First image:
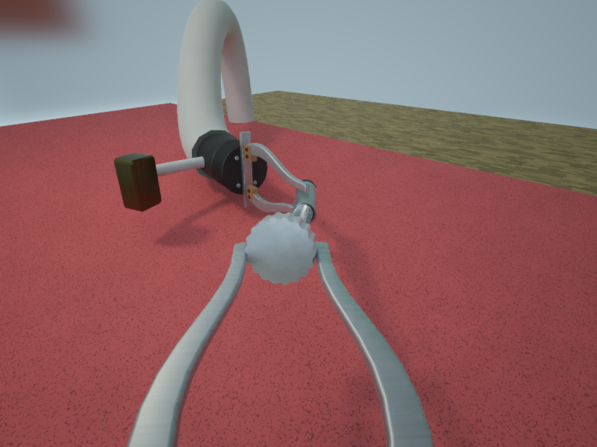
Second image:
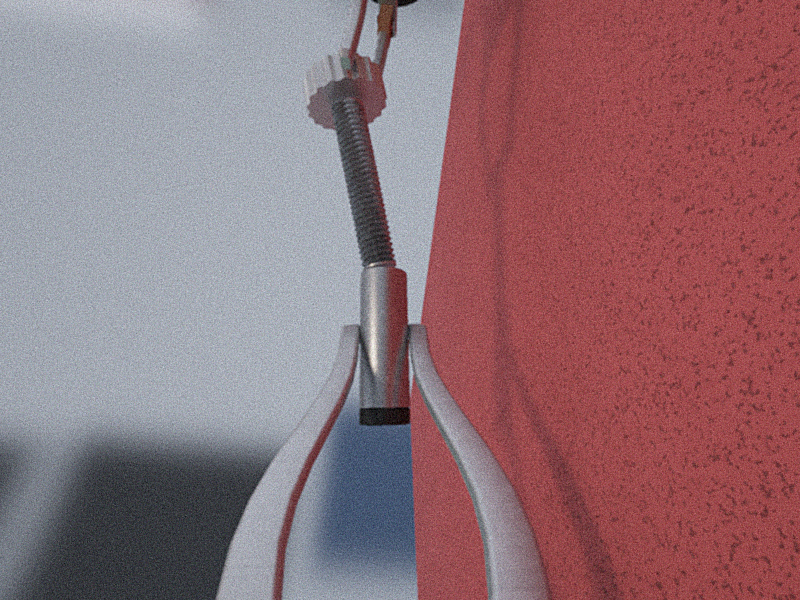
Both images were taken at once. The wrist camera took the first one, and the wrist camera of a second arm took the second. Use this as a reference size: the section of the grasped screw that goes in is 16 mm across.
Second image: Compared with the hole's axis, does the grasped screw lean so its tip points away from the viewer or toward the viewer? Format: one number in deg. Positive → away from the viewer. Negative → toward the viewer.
+7
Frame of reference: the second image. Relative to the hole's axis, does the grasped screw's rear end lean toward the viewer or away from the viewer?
toward
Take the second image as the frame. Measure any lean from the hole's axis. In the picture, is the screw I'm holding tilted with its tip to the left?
No
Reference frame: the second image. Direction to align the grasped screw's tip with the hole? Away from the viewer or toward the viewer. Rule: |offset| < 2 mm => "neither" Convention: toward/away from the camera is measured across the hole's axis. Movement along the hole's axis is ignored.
neither
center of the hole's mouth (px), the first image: [304, 213]
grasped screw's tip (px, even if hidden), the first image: [303, 213]
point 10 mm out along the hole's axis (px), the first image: [304, 218]
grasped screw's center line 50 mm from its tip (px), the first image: [293, 229]
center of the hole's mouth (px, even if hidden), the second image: [383, 274]
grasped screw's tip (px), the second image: [380, 268]
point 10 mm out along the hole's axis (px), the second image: [383, 253]
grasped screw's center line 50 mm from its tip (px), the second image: [359, 165]
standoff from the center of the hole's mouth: 2.3 mm
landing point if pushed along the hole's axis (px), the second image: [380, 273]
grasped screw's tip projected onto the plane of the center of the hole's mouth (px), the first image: [303, 212]
